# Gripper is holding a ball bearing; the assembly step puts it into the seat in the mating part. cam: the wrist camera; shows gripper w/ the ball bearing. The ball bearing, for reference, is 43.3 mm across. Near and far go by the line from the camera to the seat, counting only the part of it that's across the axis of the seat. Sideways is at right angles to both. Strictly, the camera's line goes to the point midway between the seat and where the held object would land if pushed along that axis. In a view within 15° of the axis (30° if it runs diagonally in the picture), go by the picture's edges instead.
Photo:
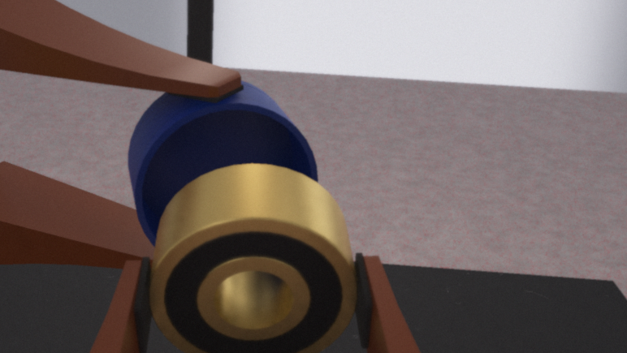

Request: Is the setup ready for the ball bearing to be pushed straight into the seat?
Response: No. Tilt the ball bearing's back end 16° to the right and 5° nearer to the camera, pivoting on its leading end. Move the ball bearing 2 mm nearer to the camera. Then guide it straight in.
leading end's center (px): (252, 242)
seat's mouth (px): (229, 191)
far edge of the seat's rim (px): (260, 257)
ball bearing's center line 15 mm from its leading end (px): (253, 288)
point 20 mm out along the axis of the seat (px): (246, 228)
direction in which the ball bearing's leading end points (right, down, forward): [-0.03, -0.53, 0.85]
